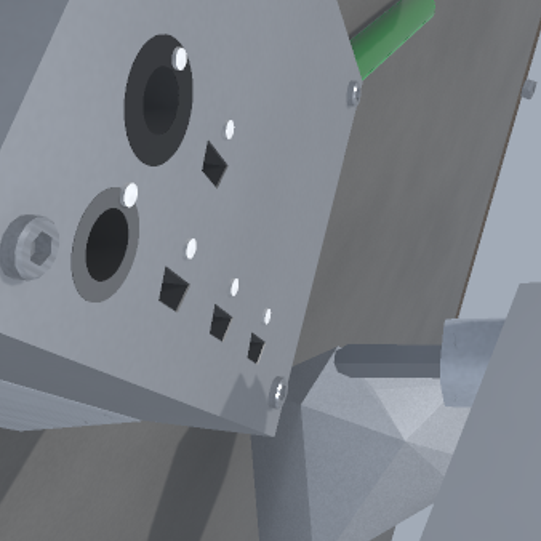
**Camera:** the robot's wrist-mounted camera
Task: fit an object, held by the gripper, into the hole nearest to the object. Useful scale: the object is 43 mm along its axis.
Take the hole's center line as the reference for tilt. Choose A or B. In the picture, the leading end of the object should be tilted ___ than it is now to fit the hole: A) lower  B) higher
B
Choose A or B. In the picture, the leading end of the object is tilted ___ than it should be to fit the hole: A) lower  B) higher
A
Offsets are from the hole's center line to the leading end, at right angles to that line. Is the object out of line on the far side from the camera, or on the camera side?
On the far side from the camera, 3.0 mm.
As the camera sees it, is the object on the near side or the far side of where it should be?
the far side
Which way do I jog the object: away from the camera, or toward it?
toward
